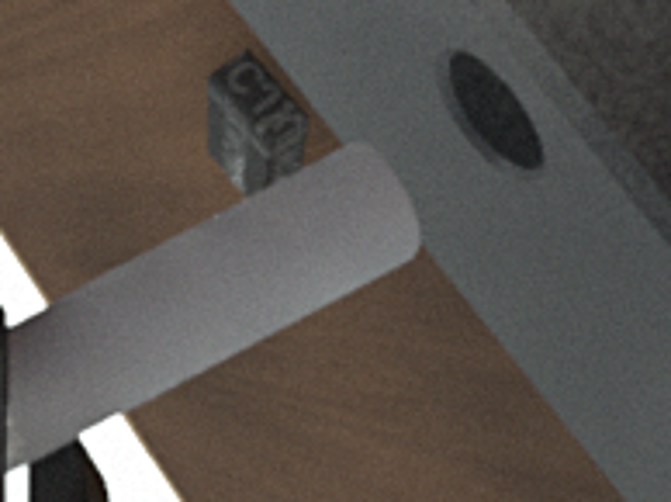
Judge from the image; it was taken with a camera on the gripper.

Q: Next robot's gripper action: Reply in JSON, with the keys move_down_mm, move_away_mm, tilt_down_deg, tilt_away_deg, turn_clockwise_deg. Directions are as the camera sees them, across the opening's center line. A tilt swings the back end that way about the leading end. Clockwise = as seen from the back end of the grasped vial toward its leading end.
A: {"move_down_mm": -0.6, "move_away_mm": 1.0, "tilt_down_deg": 8, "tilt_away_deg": -4, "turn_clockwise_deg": 0}
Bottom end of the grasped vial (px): (389, 196)
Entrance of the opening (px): (488, 116)
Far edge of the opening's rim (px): (466, 132)
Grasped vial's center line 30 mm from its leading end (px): (88, 357)
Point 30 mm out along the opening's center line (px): (221, 310)
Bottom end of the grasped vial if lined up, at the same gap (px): (382, 193)
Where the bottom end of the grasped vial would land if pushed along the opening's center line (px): (496, 118)
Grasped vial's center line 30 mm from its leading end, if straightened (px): (115, 395)
